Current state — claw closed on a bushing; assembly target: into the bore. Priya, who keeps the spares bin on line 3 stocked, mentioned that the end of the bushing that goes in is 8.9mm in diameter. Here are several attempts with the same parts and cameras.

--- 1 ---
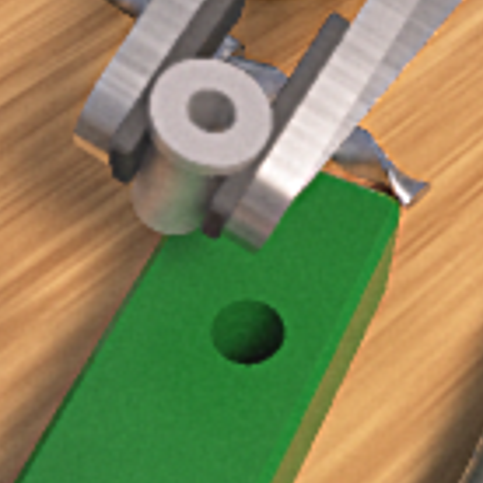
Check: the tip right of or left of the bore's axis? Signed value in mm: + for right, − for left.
-8.1
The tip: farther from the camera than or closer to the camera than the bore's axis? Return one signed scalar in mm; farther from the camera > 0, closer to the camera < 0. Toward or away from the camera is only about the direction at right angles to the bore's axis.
6.7

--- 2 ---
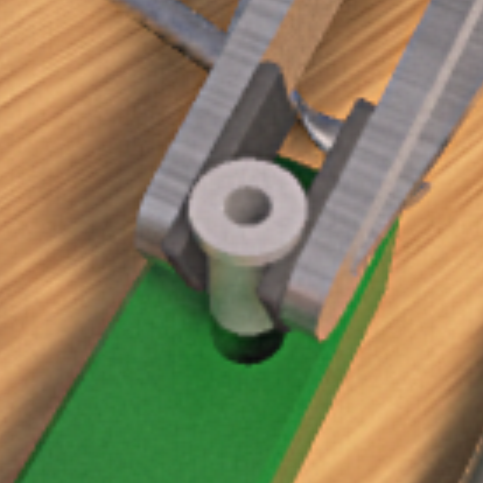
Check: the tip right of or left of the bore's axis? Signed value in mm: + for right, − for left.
0.0
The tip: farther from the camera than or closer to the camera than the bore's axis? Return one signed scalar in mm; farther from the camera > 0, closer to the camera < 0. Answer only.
0.0
